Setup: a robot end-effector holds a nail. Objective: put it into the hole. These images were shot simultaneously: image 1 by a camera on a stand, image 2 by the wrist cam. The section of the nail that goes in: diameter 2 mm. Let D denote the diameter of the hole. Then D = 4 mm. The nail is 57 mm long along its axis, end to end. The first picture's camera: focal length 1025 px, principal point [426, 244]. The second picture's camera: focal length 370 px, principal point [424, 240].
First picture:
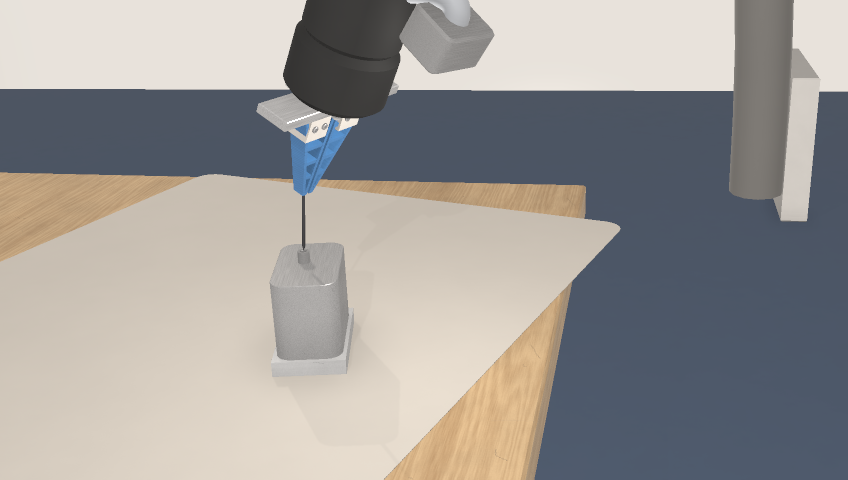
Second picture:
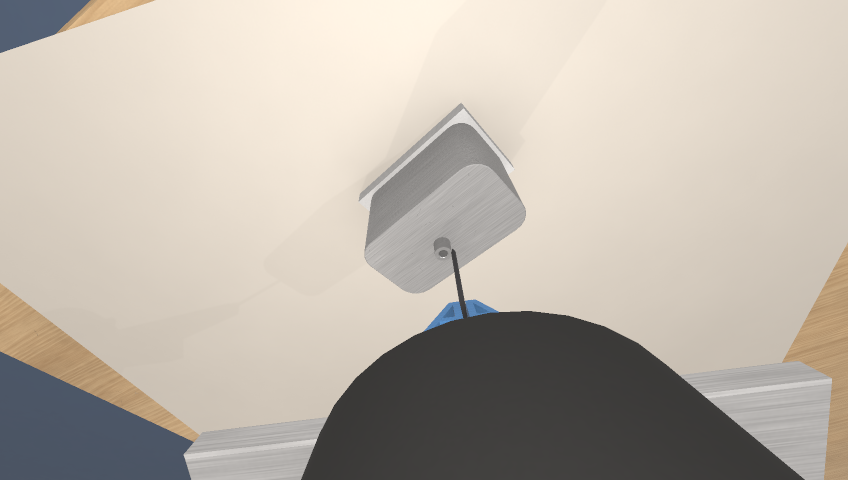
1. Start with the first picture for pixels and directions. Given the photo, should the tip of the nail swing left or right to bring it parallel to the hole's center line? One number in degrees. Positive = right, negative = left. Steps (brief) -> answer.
Tip at [303, 250]
30 mm back along its center line: [303, 204]
If it were straight, that would be at [299, 203]
The difference has a component of 3.9 px right
At about 1.69 px/mm, that's 3.9 / 1.69 = 2.3 mm
Its back end leans asin(2.3 / 30) = 4° that way, so its tip points left
Answer: 4
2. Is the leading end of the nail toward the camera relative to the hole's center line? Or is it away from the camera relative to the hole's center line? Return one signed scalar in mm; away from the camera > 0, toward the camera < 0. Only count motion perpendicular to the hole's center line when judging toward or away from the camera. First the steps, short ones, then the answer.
The first picture: tip at [303, 250], hole at [303, 251]
The second picture: tip at [452, 248], hole at [443, 253]
Let g be the gap along the axis, d the offset away from the first picture's camera, and s the offset to the right in the first picture
s ≈ 0.3 mm
In the first picture it looks 0.3 mm out along the axis: 0.94 g + 0.35 d = 0.3
In the second picture it looks 4.2 mm across the axis (right is positive): -0.74 d - 0.67 s = 4.2
Solving: g = 2.5 mm, d = -5.9 mm
Answer: -5.9
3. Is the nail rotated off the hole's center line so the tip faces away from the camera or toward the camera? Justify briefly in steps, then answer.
If it were straight, the nail would be seen about 69° from end-on
It's seen about 66° from end-on
Its back end leans 69 - 66 = 3° toward the camera, so its tip points away from the camera
Answer: Away
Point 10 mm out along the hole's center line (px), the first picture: [301, 235]
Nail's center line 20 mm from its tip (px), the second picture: [457, 277]
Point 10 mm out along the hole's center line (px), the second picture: [445, 269]
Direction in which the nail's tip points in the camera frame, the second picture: [-0.03, -0.52, 0.86]
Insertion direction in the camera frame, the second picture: [-0.05, -0.59, 0.80]
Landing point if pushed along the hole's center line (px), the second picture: [452, 245]
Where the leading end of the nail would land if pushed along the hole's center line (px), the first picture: [304, 254]
